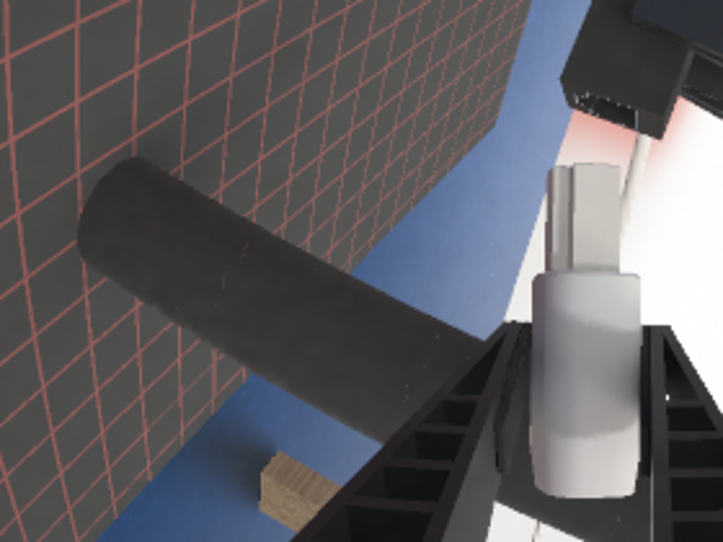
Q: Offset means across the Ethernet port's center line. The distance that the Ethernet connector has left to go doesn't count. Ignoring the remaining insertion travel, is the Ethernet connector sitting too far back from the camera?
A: No.
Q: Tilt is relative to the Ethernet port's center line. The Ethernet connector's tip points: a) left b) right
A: a
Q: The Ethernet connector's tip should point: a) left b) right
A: b
